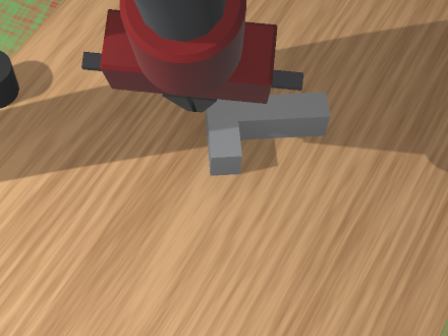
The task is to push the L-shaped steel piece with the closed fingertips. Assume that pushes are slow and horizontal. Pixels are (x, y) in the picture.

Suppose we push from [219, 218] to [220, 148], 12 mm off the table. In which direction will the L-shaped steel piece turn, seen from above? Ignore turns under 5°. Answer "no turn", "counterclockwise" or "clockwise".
clockwise
